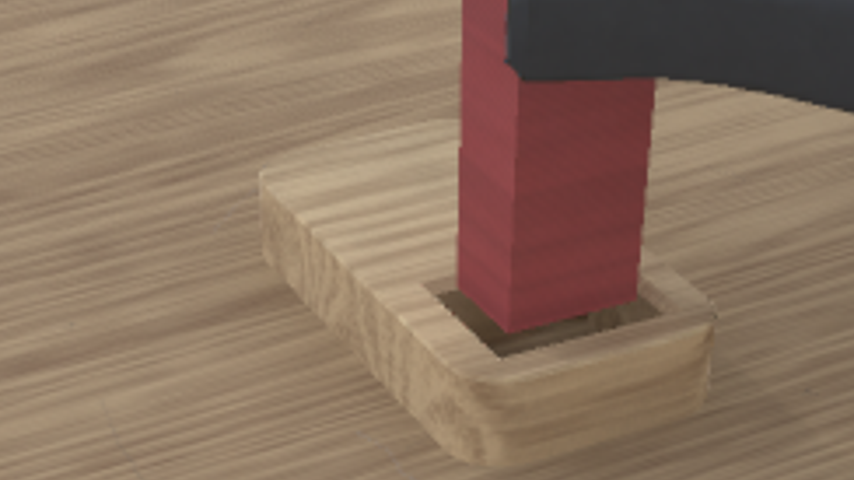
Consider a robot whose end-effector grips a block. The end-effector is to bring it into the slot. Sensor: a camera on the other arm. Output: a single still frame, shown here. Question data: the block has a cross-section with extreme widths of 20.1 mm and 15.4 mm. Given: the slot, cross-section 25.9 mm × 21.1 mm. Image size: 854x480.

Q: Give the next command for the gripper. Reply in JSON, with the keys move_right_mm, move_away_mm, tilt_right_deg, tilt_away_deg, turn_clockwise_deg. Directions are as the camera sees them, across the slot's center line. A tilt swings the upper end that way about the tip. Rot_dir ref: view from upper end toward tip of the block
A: {"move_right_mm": 0.6, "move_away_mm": -0.6, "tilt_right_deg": 0, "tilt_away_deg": 0, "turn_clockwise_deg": 0}
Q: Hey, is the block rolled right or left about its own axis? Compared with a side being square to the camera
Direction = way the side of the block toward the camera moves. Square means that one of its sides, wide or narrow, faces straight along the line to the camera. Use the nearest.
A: right
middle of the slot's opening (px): (549, 296)
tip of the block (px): (545, 293)
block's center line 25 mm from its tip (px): (555, 114)
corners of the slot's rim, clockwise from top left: (433, 285), (592, 245), (669, 308), (503, 351)
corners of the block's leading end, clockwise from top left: (456, 286), (581, 255), (636, 300), (508, 334)
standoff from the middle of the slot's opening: 0.02 cm
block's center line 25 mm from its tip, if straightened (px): (555, 114)
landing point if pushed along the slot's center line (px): (545, 294)
